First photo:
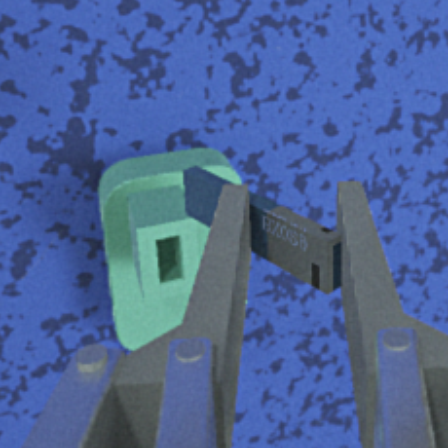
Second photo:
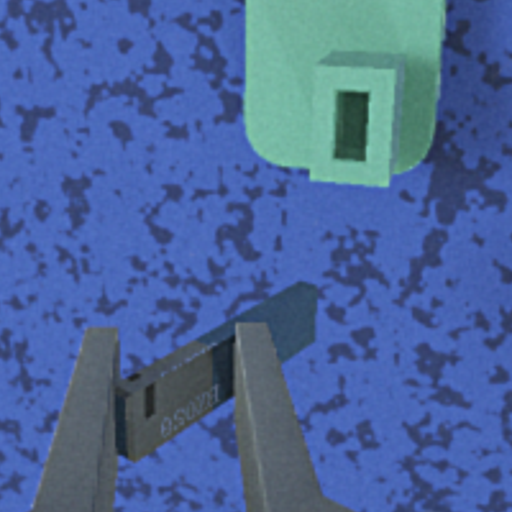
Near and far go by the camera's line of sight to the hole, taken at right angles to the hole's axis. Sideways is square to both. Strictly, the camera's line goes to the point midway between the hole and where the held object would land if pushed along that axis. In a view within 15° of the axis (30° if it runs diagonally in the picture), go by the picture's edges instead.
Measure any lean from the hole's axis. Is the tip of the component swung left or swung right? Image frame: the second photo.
It's swung right.
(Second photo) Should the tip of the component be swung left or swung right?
It should be swung left.
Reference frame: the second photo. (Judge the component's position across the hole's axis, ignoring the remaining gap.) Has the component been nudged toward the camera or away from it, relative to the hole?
Away from it
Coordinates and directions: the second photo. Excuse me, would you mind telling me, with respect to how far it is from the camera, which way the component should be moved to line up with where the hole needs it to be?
Nearer the camera
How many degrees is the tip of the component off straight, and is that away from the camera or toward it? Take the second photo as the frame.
10°, toward the camera
